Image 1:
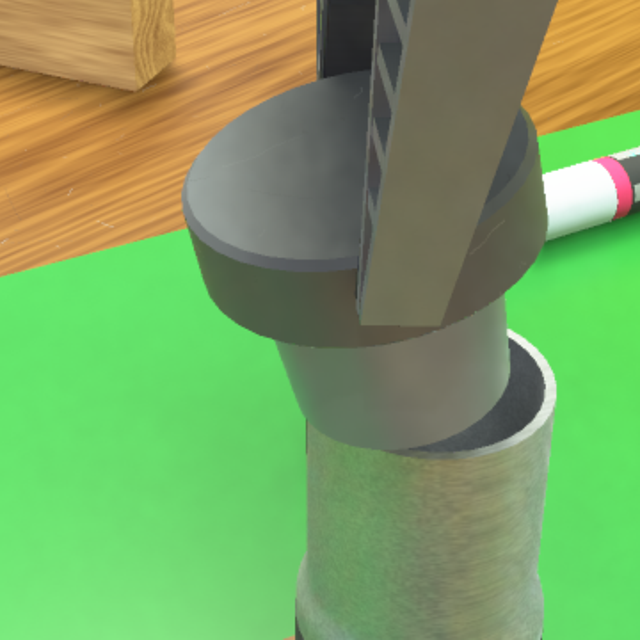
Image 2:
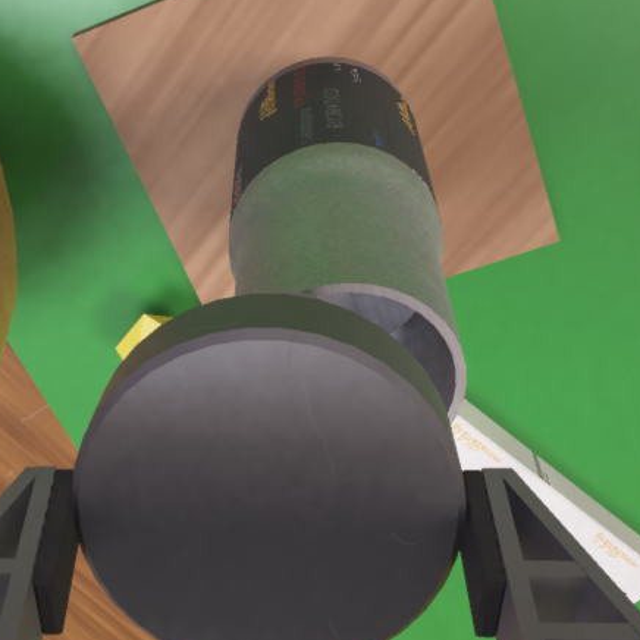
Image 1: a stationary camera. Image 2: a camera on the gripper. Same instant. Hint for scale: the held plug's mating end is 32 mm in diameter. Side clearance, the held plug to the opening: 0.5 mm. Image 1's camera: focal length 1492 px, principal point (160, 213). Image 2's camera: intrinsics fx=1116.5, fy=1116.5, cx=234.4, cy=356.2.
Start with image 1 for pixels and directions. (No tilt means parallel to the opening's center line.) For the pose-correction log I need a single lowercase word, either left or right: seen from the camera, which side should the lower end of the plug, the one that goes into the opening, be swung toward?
left
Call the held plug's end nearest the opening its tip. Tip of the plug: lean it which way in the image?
Left
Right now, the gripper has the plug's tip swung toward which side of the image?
Right
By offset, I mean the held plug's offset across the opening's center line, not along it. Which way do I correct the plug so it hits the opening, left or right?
right
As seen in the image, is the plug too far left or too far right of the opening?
Too far left
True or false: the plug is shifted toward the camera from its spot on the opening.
True
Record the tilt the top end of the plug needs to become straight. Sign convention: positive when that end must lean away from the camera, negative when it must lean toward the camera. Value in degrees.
4°
